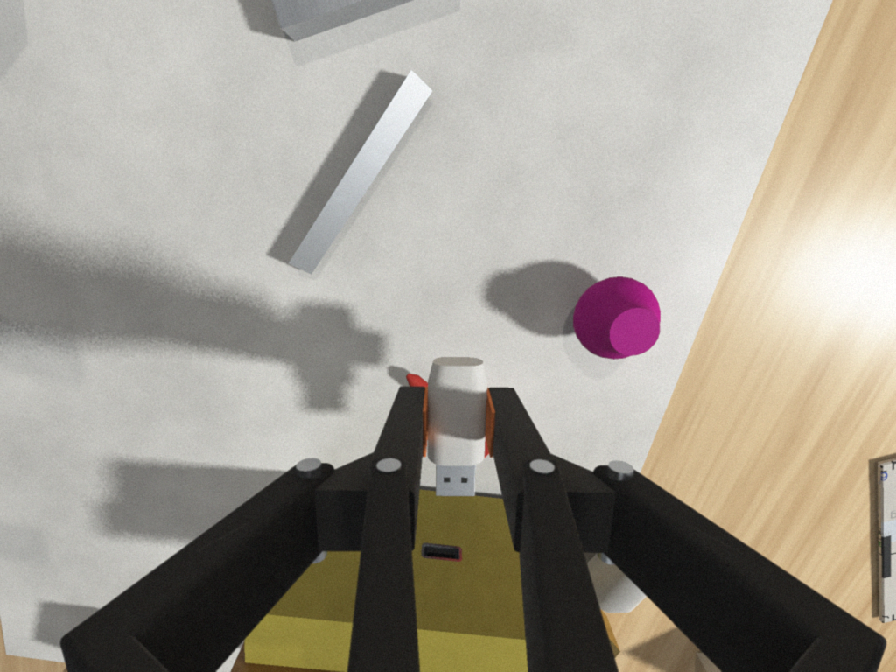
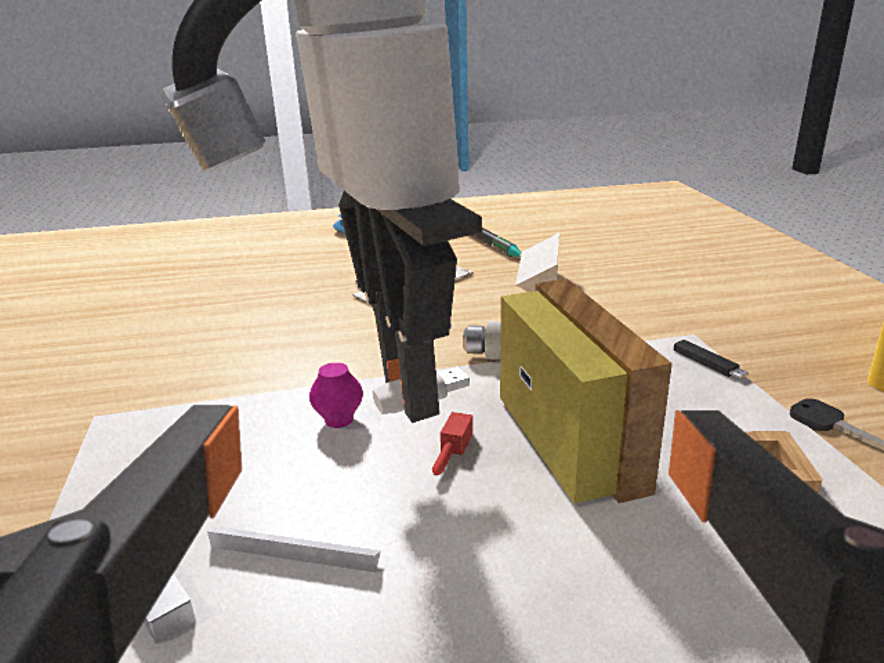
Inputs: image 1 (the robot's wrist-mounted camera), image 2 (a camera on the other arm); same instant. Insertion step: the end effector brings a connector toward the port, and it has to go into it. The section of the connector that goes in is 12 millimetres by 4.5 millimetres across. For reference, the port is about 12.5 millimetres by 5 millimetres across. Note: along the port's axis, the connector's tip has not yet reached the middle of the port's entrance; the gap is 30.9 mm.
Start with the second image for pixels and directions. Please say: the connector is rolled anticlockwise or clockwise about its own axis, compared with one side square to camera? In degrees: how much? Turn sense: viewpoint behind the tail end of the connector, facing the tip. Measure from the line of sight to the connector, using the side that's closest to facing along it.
33° clockwise
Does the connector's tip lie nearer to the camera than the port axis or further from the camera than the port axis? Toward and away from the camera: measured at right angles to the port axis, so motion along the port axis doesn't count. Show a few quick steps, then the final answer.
The second image: tip at (464, 375), port at (526, 377)
The first image: tip at (455, 492), port at (441, 552)
Let g be the gap along the axis, d the offset away from the second image's camera, and s the offset downward in the second image
s ≈ -6.1 mm
In the second image it looks 27.8 mm out along the axis: 0.94 g + 0.34 d = 27.8
In the first image it looks 1.0 mm across the axis (right is positive): 0.78 d - 0.62 s = 1.0
Solving: g = 30.9 mm, d = -3.6 mm
So: Nearer
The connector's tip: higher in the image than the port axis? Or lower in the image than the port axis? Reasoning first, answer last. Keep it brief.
Tip at (464, 375), port at (526, 377)
Gap along the axis ≈ 30.9 mm
Pushed straight in, it lands at (526, 364)
Its miss has a component of 12.8 px toward the top of the picture
Scale that way ≈ 2.11 px/mm
Offset = 12.8 / 2.11 = 6.1 mm
So: Higher
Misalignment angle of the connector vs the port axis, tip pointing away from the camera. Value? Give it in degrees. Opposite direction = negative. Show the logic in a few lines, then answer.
If it were straight, the connector would be seen about 75° from end-on
It's seen about 71° from end-on
Its tail end leans 75 - 71 = 4° nearer to the camera, so its tip points further from the camera
So: 4
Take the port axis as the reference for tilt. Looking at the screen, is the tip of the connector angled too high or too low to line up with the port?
Too high
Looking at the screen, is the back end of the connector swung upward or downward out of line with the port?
downward
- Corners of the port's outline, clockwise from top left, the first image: (424, 544), (459, 548), (459, 559), (423, 556)
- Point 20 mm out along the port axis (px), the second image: (486, 385)
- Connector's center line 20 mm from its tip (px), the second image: (424, 387)
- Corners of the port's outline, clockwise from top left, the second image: (521, 367), (531, 379), (530, 388), (520, 376)
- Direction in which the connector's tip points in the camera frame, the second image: [0.92, -0.25, 0.32]
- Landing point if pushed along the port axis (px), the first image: (442, 568)
